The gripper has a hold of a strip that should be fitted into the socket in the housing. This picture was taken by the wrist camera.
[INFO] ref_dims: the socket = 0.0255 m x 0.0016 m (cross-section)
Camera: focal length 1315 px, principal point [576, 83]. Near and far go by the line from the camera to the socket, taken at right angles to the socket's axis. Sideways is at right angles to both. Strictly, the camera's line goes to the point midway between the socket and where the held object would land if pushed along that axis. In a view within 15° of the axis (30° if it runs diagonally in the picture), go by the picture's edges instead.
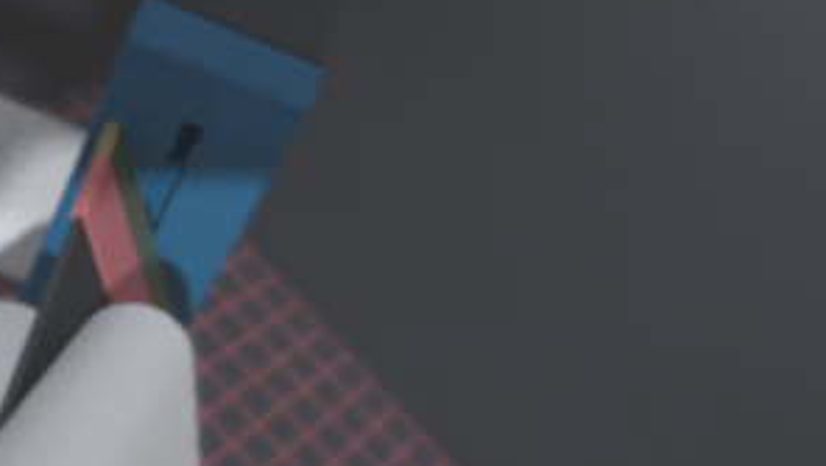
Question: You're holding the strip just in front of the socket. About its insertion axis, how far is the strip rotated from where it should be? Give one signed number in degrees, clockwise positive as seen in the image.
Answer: -27°
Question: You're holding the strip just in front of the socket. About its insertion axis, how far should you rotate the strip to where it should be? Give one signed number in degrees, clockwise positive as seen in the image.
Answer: +27°
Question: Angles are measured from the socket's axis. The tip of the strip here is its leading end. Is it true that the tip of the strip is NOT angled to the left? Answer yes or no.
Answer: no
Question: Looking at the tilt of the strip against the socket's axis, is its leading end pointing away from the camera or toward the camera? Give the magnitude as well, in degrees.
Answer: 0 degrees
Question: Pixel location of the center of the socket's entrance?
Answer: [146, 225]
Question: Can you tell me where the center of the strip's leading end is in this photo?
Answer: [144, 231]
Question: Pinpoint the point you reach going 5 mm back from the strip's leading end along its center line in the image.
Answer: [129, 277]
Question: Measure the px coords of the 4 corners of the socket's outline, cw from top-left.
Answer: [184, 123], [203, 131], [113, 314], [96, 308]
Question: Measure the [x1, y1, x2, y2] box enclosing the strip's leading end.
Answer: [107, 121, 176, 326]
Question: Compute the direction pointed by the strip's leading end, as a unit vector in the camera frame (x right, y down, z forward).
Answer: [0.00, -0.66, 0.75]
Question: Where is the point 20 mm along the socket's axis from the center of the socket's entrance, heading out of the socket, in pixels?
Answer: [67, 425]
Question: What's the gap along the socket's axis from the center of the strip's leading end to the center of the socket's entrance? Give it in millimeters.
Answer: 0.5 mm
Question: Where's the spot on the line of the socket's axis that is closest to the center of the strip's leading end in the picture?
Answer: [144, 229]
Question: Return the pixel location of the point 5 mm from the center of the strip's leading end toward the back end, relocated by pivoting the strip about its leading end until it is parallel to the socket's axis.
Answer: [126, 276]
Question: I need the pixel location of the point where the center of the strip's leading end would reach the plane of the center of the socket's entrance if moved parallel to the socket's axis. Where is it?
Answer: [146, 227]
